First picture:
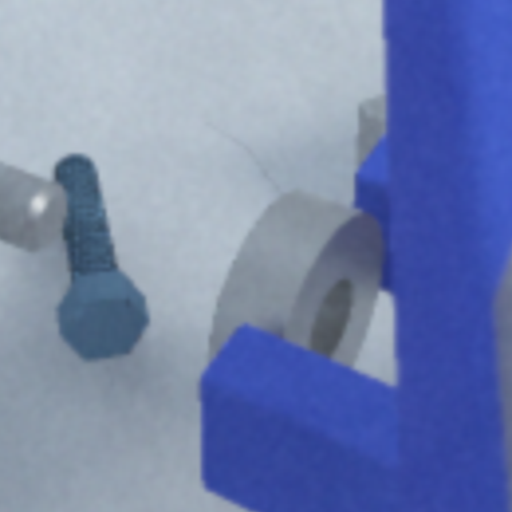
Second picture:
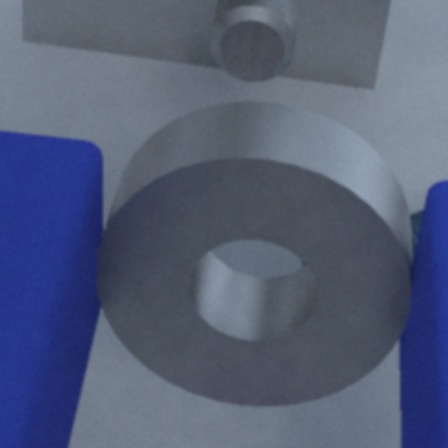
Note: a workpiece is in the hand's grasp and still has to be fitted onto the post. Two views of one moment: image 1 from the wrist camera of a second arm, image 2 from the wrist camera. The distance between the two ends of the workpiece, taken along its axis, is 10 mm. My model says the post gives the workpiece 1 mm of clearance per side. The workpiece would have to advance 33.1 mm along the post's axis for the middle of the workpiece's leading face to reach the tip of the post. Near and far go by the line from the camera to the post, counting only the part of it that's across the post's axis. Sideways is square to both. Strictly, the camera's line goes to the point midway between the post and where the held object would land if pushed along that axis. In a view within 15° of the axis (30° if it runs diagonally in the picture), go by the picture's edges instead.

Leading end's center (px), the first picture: (265, 295)
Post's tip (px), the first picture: (51, 220)
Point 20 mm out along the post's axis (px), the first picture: (170, 268)
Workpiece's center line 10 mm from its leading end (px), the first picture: (330, 322)
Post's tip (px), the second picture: (252, 49)
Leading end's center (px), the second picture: (262, 230)
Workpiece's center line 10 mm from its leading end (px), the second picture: (253, 290)
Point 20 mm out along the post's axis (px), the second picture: (239, 140)
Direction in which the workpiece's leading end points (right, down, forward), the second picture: [0.04, -0.64, 0.77]
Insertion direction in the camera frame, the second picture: [0.01, -0.65, 0.76]
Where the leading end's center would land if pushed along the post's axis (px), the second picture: (278, 67)
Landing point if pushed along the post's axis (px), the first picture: (65, 216)
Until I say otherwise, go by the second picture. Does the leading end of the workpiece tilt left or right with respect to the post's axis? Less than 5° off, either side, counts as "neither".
neither
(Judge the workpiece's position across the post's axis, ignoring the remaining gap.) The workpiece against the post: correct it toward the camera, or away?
toward the camera
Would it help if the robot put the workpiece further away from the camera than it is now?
No
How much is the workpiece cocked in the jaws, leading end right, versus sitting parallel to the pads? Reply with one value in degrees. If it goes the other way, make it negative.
1
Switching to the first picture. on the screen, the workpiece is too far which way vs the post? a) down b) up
b
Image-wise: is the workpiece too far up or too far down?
Too far up
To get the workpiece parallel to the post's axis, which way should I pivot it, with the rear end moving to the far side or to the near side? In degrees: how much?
1° to the far side
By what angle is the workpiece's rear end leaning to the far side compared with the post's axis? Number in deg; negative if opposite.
-1
